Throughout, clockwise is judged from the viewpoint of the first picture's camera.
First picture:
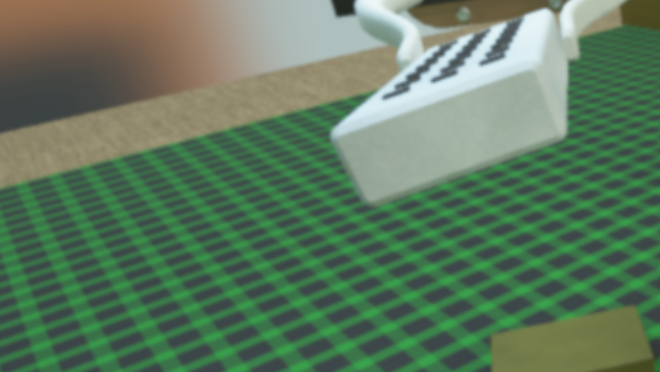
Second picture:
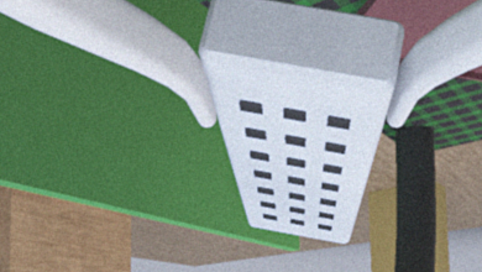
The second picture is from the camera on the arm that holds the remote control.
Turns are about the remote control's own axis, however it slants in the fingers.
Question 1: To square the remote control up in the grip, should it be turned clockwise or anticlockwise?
clockwise
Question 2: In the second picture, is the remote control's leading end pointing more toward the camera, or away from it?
away
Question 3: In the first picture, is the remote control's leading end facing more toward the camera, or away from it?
toward
